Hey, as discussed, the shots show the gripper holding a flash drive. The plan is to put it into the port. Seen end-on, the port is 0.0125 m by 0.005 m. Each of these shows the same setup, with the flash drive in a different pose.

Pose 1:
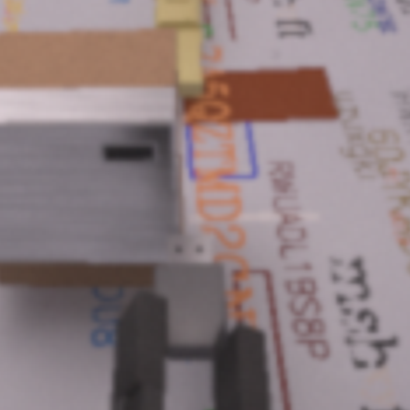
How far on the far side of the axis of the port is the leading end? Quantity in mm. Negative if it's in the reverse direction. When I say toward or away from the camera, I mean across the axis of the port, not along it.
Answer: 28.1
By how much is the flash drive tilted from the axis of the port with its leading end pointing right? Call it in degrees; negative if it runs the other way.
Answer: 0
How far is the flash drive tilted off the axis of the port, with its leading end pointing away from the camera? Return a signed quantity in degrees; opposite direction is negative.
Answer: 0
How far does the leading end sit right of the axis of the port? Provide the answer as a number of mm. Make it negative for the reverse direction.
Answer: 16.3
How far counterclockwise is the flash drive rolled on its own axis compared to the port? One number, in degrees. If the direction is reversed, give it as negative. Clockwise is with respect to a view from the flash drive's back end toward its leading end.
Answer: 4
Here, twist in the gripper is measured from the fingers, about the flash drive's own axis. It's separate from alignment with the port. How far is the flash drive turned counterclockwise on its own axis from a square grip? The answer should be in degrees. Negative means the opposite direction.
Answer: 30
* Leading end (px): (190, 239)
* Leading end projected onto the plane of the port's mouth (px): (190, 236)

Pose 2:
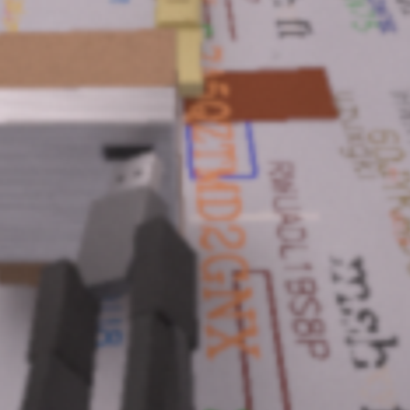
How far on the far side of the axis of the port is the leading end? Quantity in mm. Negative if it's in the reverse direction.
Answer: -0.8
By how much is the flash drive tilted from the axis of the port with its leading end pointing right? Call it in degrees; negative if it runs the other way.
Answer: 7
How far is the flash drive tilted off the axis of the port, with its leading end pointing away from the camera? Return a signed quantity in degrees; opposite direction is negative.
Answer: -9
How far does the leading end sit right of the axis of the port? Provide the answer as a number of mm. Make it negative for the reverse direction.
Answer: 2.5
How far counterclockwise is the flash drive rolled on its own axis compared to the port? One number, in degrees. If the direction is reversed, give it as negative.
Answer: 31
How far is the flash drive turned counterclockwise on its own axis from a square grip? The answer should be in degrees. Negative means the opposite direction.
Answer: 0
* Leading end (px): (138, 163)
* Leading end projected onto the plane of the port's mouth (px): (139, 150)
